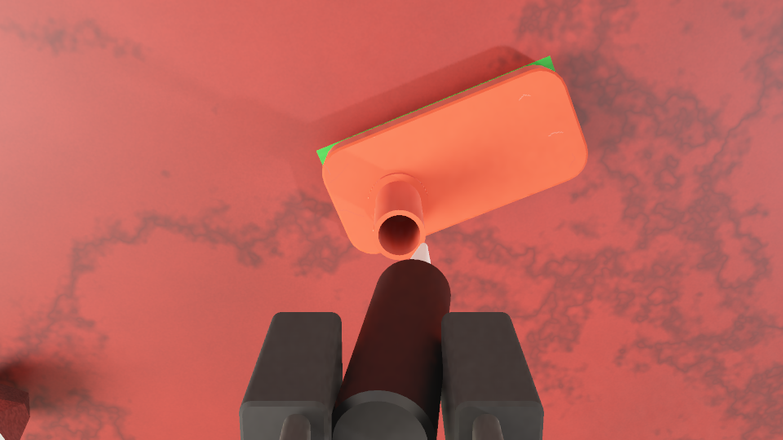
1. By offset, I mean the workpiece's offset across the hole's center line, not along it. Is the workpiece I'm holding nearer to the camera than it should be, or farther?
It's farther than it should be.

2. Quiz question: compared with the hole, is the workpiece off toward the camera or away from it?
Away from it

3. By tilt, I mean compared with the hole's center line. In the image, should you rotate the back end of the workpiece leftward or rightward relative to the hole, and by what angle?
Rightward, 6.3°

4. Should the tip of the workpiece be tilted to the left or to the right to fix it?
The tip should be tilted to the left.

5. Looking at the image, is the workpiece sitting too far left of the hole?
No

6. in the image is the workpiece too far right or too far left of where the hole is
too far right

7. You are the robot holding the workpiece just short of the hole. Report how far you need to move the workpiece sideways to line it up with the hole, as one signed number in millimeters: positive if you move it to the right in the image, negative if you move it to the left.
-5.4 mm
